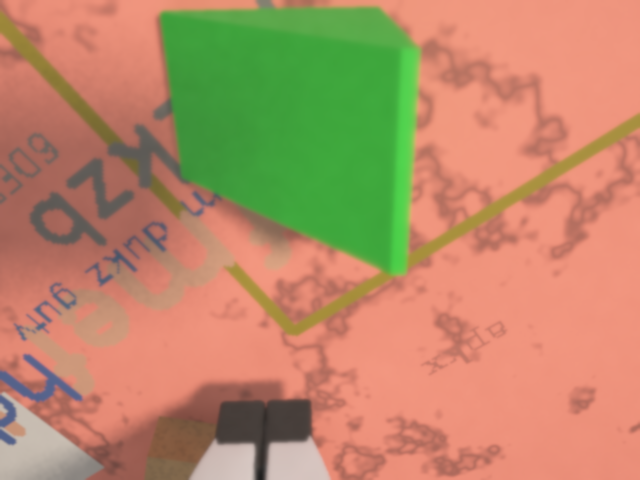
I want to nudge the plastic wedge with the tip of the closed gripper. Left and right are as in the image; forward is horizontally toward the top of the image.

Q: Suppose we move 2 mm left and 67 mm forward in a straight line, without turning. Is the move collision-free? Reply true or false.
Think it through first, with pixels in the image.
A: Path of the gripper's tip: (266, 412) to (236, 84)
Height above the table: 14 mm to 14 mm
After 44 mm, a finger hits the plastic wedge at (309, 234).
Answer: false
